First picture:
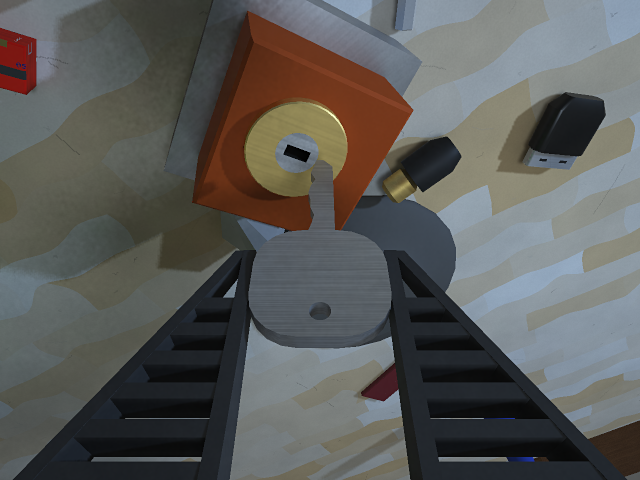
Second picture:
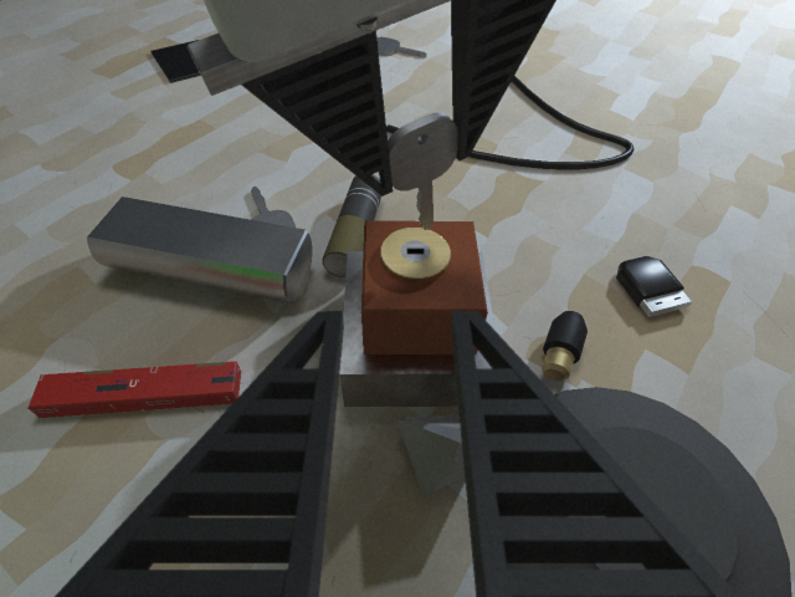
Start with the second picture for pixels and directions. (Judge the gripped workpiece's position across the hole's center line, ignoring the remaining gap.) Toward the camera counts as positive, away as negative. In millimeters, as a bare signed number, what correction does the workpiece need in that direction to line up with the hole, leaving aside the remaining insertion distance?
4.0
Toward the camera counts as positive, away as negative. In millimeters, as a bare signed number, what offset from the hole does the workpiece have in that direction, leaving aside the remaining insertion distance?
-4.0
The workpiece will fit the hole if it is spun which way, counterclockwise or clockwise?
clockwise
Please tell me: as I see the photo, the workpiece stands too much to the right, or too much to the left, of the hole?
Too much to the right
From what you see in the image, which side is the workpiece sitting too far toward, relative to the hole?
The right
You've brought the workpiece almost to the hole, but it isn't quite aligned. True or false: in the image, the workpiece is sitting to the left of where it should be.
False
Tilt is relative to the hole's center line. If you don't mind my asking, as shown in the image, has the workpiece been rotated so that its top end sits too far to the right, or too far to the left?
Its top end sits 5° too far to the left.
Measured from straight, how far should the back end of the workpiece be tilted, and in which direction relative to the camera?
9°, away from the camera
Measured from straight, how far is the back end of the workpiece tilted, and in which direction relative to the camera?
9°, toward the camera
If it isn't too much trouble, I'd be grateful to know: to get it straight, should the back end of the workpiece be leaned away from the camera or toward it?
Away
